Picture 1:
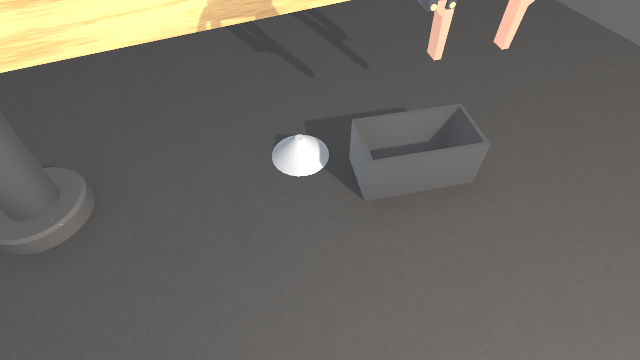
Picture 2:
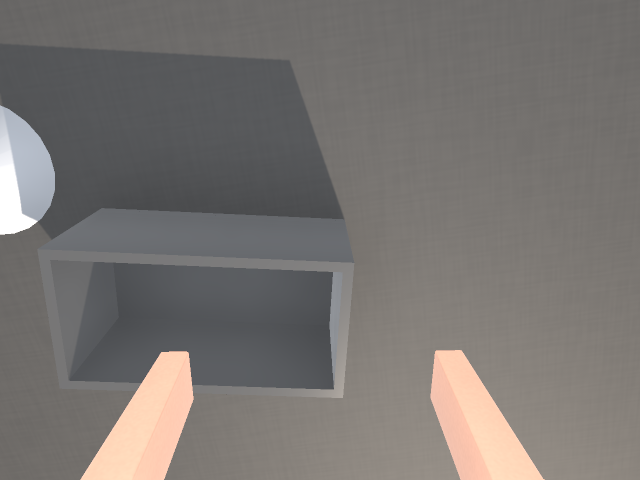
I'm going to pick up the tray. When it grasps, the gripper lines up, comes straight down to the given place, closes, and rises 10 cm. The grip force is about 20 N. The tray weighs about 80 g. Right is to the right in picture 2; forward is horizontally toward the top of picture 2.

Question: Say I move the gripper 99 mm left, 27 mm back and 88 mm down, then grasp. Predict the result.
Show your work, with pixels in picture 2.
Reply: Open fingertips: (16, 307) and (151, 307)
Their height above the table: 30 mm
Way in: clear.
The fingers overlap it by 24 mm from their tips.
Width at the pads: 4 mm
Once gripped, the pads press on it head-on.
Weight: about 80 g
Center of mass: (216, 291), 55 mm horizontally from the middle of where it's gripped
The pads can hold that.
Answer: It's held firmly, and lifts cleanly.
